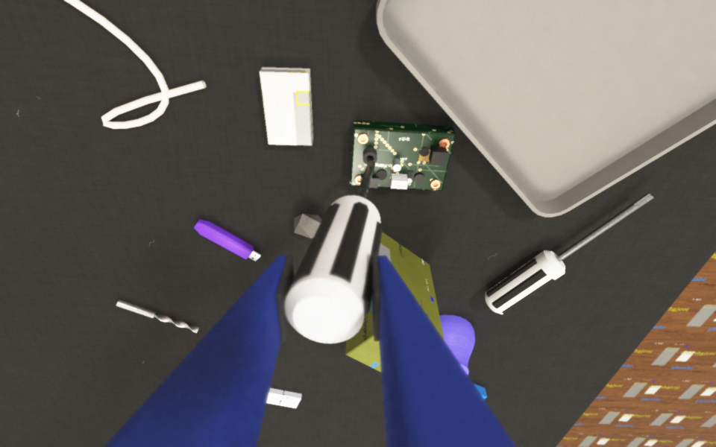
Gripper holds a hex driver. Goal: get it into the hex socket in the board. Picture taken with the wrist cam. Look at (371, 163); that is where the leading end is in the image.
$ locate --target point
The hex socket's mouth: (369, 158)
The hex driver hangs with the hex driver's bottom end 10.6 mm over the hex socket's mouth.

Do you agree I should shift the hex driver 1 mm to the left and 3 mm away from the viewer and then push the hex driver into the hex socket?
Not yet. Swing the hex driver's tail end 6.3° to the right and 11.9° away from the viewer, pivoting on its leading end. Twist it 3.5° clockwise, as seen from its tail end. Then make that move, and guide it straight in.
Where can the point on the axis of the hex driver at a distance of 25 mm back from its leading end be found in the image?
(366, 180)
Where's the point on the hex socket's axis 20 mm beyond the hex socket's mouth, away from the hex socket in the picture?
(370, 177)
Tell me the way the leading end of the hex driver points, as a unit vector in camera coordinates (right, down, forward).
[0.13, -0.44, 0.89]
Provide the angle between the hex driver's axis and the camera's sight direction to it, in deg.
18.2
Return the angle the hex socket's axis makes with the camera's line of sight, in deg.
28.4
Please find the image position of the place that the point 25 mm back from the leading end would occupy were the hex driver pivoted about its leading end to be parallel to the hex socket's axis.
(372, 189)
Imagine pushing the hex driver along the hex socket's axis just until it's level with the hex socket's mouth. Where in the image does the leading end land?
(371, 154)
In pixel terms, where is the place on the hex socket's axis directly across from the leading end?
(370, 168)
